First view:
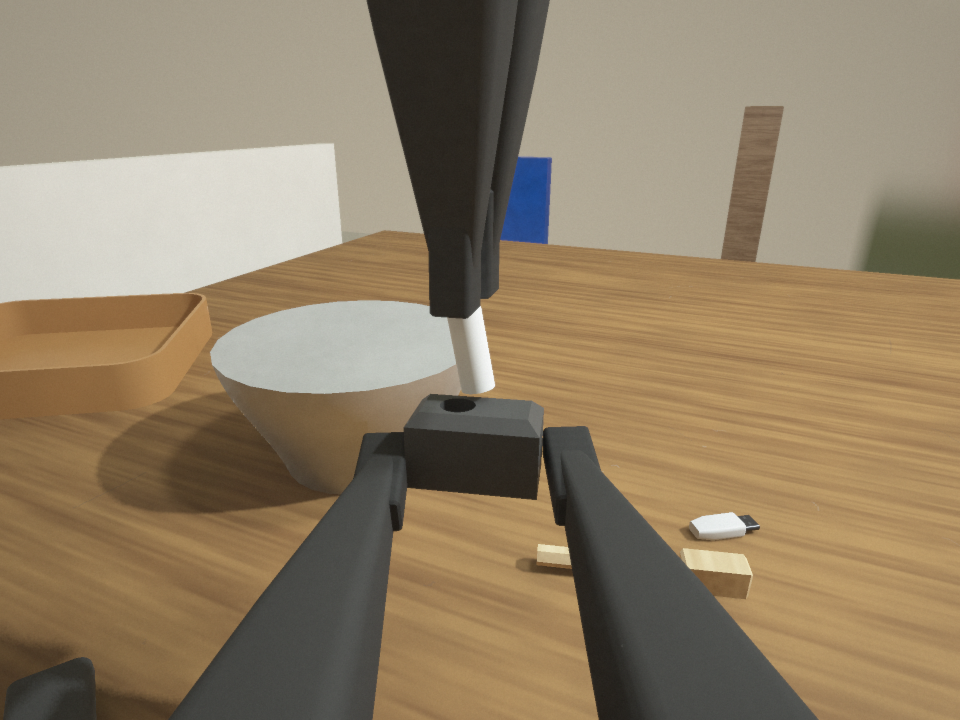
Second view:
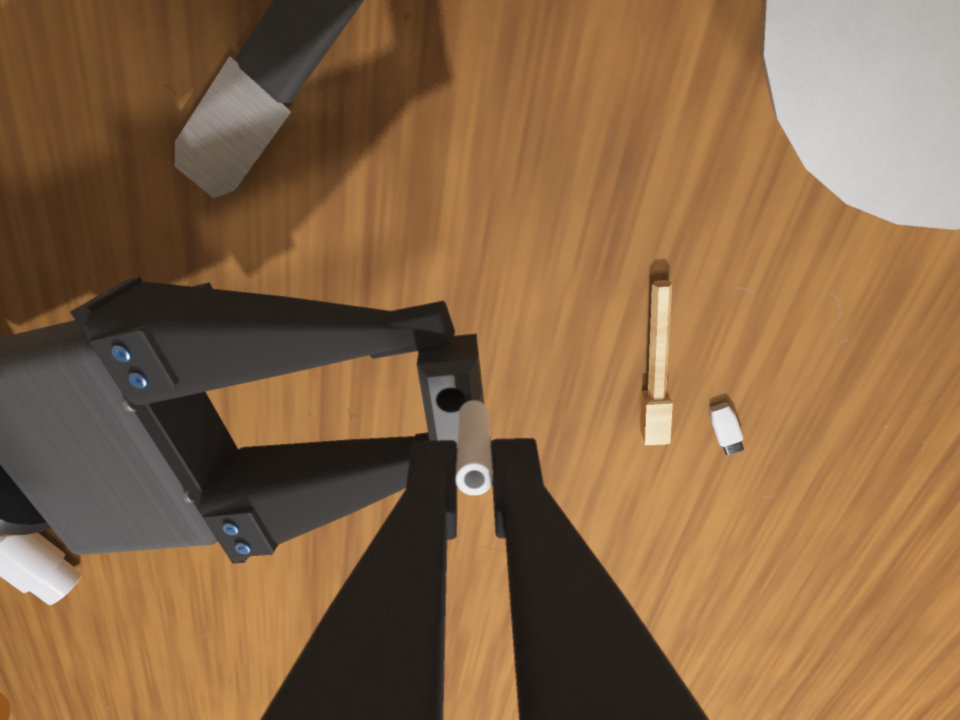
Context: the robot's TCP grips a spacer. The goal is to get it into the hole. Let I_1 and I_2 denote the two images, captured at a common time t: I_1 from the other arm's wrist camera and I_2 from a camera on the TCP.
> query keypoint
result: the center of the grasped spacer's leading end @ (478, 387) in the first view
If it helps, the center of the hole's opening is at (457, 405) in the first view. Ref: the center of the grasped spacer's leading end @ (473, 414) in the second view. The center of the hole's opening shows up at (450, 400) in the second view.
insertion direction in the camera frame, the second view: [-0.02, -0.49, 0.87]
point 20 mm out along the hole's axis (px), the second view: (449, 450)

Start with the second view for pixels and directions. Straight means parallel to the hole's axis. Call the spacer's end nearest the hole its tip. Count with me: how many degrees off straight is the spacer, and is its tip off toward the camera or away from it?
11 degrees, away from the camera.
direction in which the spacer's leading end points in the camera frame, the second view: [0.00, -0.32, 0.95]
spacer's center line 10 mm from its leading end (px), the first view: (469, 342)

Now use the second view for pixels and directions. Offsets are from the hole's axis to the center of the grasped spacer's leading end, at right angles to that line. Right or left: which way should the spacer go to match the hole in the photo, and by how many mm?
Left, 6 mm

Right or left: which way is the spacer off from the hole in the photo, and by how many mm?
Right, 6 mm
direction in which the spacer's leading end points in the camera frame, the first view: [0.18, 0.94, 0.28]
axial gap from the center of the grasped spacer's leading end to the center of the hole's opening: 2 mm

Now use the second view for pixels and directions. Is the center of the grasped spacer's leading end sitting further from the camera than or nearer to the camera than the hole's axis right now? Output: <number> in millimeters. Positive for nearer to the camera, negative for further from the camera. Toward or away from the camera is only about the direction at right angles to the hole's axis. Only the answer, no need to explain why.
-3

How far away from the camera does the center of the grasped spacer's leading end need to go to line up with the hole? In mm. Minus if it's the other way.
-3
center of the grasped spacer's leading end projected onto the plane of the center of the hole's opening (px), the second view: (473, 409)
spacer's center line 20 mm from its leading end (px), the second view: (474, 451)
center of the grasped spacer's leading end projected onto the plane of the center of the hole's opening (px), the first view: (478, 396)

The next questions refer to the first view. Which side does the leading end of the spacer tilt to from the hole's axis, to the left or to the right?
right
